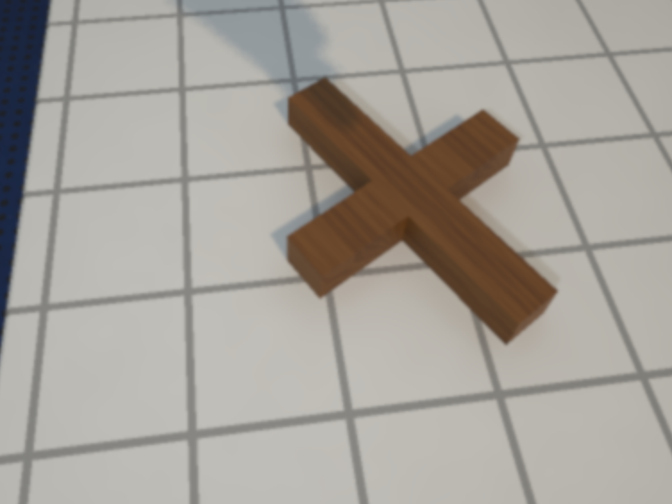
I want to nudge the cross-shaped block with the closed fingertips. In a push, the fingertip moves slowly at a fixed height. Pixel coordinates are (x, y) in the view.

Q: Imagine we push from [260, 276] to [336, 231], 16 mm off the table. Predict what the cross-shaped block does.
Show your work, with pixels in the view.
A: In the view, it goes mostly right.
The center of mass is at [406, 197]. Projected to the push's height, it's at [408, 190].
The push's line passes through the center of mass.
Pushing right, through the center of mass, slides it with almost no turn.
Answer: It slides along with almost no turn.
